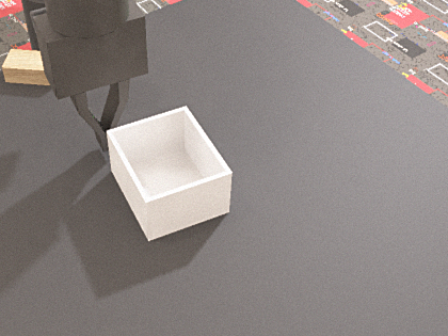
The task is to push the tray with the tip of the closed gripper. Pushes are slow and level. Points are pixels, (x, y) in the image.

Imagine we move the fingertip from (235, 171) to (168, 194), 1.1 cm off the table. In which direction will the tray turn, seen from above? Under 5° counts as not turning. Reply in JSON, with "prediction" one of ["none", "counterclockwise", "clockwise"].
{"prediction": "clockwise"}
